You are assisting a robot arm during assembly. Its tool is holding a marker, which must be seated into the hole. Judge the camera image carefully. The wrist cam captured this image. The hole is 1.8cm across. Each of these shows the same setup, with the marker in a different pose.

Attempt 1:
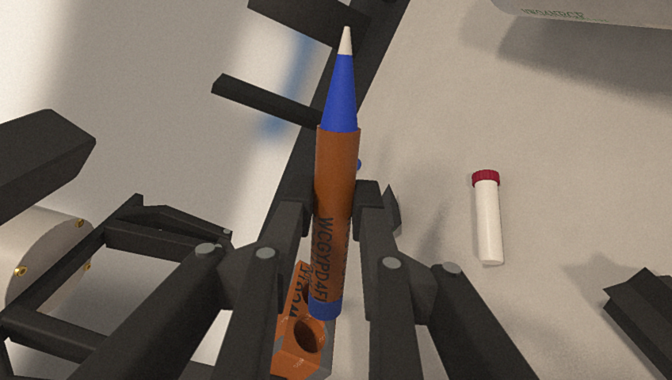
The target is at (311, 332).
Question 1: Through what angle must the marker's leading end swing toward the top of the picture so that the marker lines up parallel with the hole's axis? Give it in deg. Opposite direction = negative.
29.7
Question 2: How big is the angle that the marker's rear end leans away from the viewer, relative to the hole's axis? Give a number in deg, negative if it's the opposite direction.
-9.2
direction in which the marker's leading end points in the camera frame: [-0.07, 0.91, 0.41]

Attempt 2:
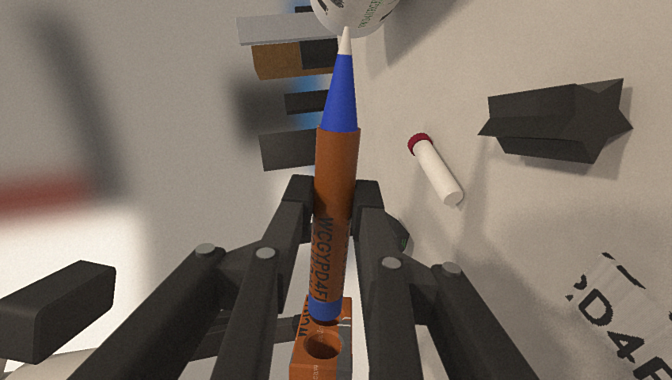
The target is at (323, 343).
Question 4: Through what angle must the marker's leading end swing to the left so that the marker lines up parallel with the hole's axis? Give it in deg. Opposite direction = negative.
-1.7
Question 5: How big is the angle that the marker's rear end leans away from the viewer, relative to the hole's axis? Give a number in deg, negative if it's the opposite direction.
-9.4
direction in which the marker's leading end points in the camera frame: [-0.07, 0.91, 0.41]

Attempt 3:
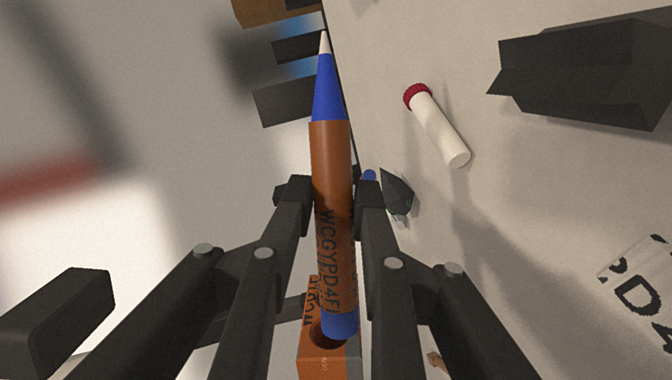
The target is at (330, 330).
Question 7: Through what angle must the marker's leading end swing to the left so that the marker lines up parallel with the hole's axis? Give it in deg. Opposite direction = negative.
-2.5
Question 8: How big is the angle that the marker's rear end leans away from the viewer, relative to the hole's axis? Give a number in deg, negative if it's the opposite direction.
15.5
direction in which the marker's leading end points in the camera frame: [0.05, 0.99, 0.15]

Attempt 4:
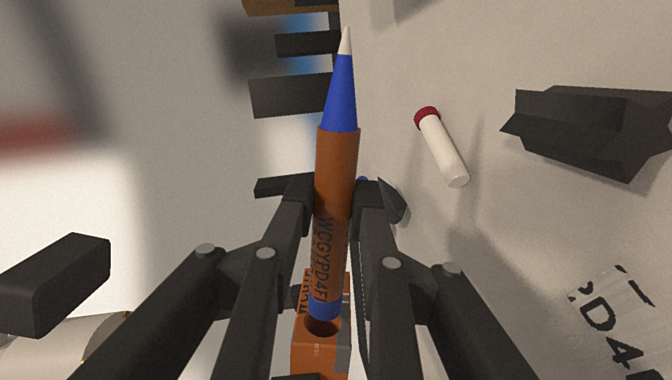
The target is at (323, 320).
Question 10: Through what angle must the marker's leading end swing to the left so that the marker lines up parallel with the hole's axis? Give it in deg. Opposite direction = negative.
0.0
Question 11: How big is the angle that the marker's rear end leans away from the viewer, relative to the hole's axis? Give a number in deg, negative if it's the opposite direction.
0.0
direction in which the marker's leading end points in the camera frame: [-0.07, 0.91, 0.41]

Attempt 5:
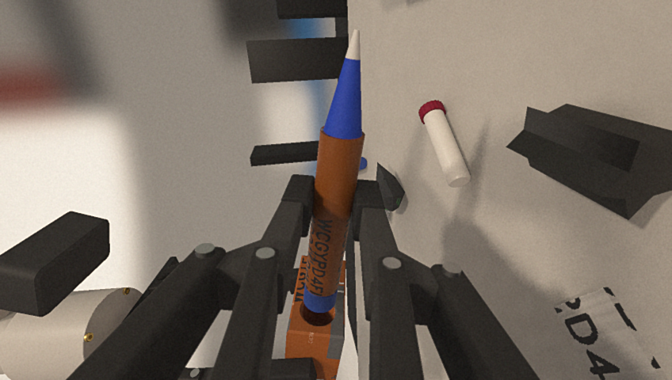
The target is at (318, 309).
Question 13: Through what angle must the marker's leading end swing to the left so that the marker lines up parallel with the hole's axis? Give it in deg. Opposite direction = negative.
0.0
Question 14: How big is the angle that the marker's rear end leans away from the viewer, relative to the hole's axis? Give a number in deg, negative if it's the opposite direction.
0.0
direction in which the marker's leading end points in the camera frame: [-0.12, 0.86, 0.49]

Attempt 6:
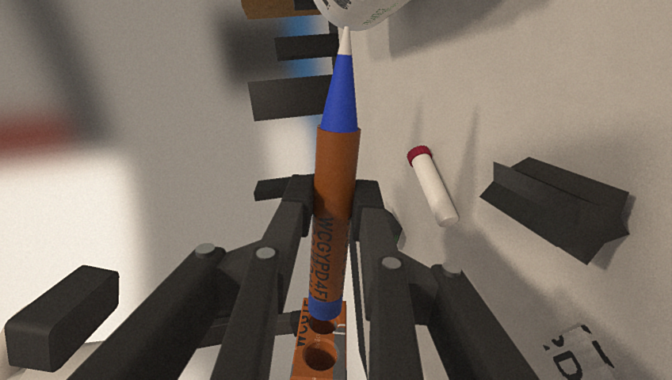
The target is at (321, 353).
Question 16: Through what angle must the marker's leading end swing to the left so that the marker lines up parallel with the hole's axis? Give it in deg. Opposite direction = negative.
0.0
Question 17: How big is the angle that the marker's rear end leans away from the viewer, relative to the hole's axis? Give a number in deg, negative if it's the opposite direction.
-0.2
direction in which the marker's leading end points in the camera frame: [-0.07, 0.91, 0.41]

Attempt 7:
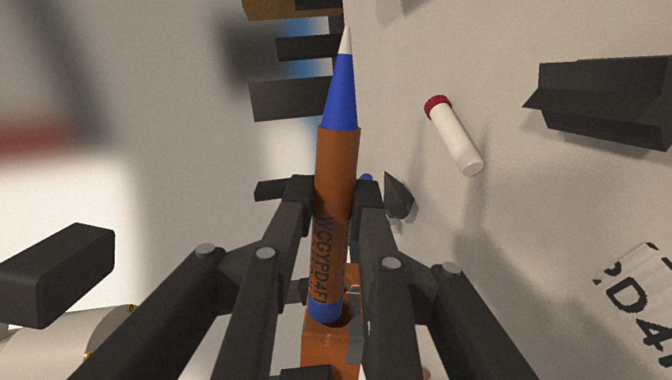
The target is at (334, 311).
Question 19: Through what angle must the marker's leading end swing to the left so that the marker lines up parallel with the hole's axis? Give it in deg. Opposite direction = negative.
0.0
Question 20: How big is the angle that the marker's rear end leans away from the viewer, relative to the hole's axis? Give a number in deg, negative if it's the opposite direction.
0.9
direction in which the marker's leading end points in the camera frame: [-0.08, 0.92, 0.38]

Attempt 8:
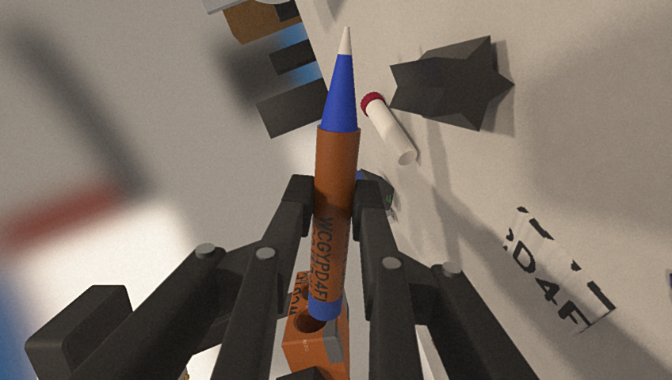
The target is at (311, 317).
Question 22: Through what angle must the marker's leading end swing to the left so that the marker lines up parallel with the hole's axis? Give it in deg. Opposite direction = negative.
-14.8
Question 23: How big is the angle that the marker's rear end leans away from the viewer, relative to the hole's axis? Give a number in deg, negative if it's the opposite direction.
-4.2
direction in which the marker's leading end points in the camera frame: [-0.07, 0.91, 0.41]
